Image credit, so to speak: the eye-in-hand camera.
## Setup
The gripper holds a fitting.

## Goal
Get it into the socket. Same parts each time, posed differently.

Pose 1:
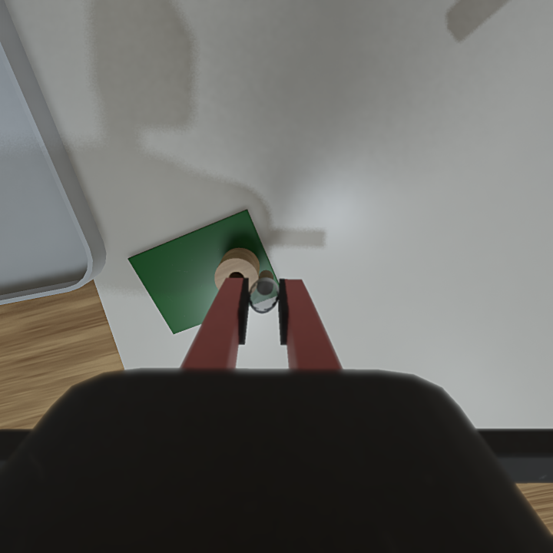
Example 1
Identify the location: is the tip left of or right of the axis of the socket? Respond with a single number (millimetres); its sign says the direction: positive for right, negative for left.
14.8
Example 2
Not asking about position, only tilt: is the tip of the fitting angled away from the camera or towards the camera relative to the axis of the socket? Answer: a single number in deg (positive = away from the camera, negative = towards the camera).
8

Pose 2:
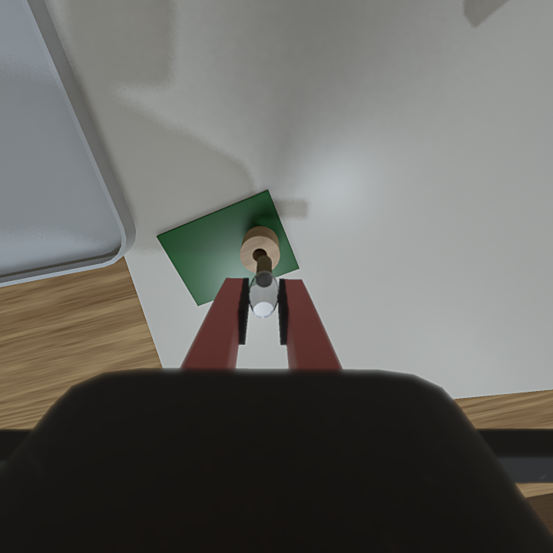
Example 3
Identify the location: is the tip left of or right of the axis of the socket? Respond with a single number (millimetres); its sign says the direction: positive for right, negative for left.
2.5
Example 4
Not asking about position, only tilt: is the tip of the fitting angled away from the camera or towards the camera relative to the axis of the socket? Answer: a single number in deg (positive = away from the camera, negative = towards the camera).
0

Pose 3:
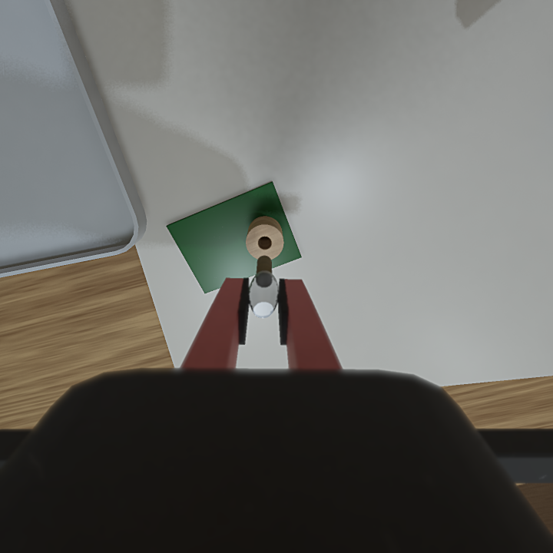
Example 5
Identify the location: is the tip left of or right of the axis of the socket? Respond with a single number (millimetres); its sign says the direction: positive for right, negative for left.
0.0
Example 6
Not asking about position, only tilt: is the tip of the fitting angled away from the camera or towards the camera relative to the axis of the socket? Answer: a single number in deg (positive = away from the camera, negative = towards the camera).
0

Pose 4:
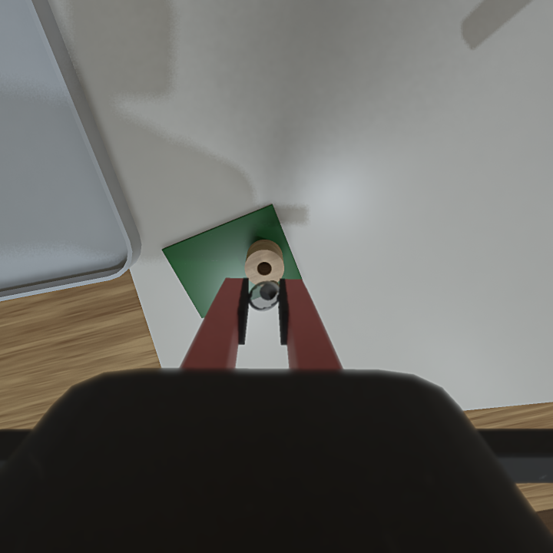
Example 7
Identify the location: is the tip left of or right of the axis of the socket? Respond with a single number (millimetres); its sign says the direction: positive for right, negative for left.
4.3
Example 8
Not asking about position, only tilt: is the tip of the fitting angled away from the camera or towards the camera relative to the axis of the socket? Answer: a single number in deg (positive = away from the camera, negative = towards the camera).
20

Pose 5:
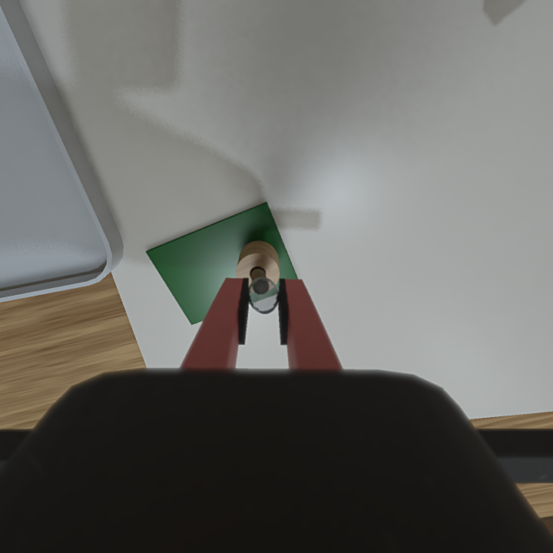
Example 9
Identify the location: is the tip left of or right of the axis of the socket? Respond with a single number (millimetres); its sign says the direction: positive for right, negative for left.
0.3
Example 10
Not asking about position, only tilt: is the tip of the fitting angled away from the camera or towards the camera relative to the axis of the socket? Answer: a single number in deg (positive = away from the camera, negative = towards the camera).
12

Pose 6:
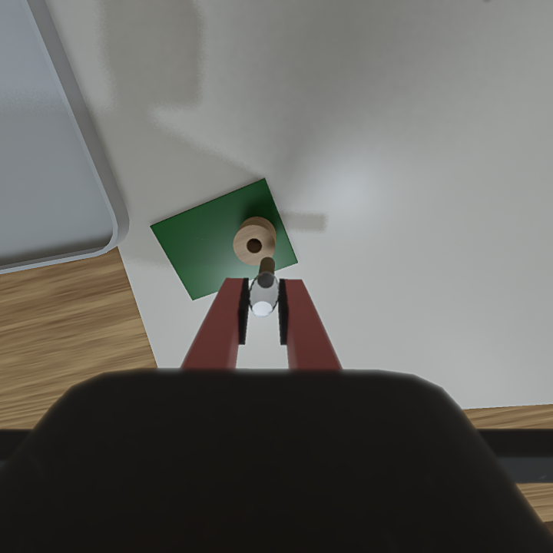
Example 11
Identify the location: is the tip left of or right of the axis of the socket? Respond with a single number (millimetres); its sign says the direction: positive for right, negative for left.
8.6
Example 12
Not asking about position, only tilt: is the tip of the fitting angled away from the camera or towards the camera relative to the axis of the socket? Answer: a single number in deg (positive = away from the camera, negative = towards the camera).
0

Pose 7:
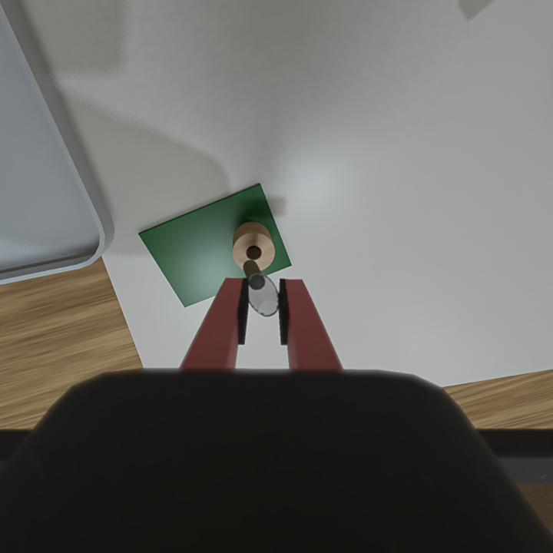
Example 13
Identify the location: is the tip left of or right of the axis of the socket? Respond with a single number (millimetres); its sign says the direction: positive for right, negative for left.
-2.9
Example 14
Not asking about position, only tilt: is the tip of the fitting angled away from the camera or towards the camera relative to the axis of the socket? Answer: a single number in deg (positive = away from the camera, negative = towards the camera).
4
